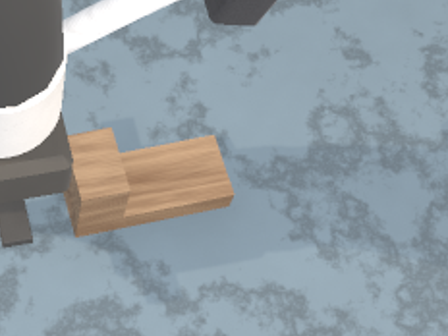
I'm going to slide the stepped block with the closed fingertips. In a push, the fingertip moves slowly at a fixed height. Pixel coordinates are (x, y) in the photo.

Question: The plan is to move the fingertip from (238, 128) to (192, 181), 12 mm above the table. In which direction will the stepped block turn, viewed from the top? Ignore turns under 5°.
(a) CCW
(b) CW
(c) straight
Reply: b
